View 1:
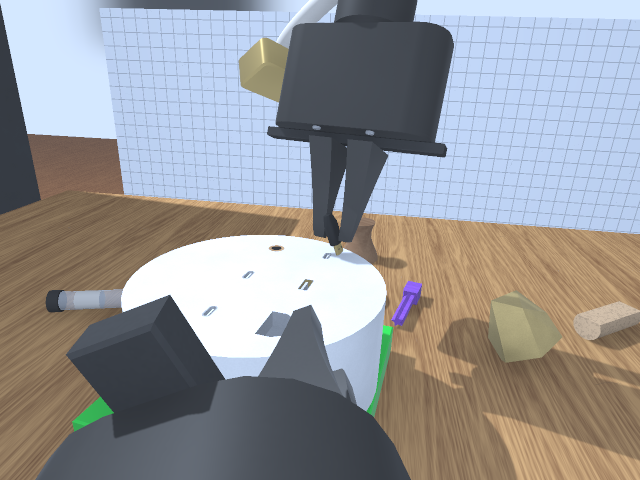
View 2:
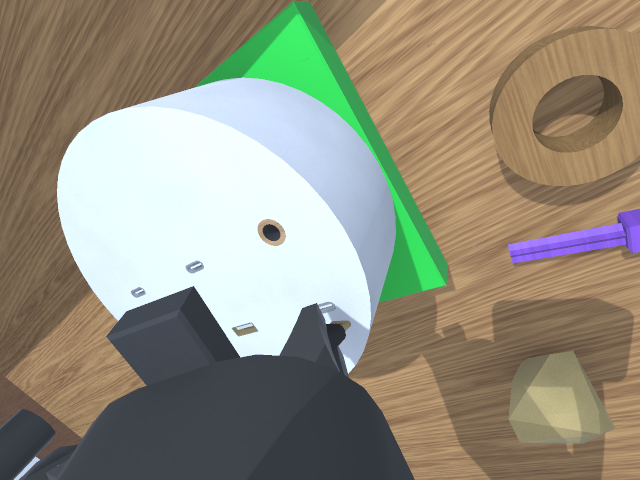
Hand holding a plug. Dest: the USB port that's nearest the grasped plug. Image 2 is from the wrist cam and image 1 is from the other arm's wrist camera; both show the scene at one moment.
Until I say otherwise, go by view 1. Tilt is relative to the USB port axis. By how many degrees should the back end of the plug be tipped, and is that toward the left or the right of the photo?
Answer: 20°, toward the right.
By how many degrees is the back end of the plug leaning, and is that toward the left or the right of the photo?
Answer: 20°, toward the left.
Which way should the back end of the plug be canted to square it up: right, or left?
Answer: It should be canted right.
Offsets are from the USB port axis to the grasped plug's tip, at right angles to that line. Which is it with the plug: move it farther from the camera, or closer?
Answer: Move it closer to the camera, 2.0 mm.
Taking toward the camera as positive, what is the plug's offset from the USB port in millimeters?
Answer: -2.0 mm
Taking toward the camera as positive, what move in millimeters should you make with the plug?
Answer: 2.0 mm
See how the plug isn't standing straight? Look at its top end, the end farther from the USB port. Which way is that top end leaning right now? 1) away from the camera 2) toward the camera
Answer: 1
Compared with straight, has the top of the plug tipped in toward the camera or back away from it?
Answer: It has tipped 4 degrees back away from the camera.
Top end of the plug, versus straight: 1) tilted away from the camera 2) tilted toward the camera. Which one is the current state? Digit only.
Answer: 1
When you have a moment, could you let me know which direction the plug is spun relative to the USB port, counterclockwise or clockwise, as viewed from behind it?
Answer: Clockwise
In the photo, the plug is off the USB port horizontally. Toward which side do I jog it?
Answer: The left side
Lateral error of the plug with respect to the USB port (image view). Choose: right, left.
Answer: Right
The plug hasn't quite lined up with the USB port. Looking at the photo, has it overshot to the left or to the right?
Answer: It has overshot to the right.
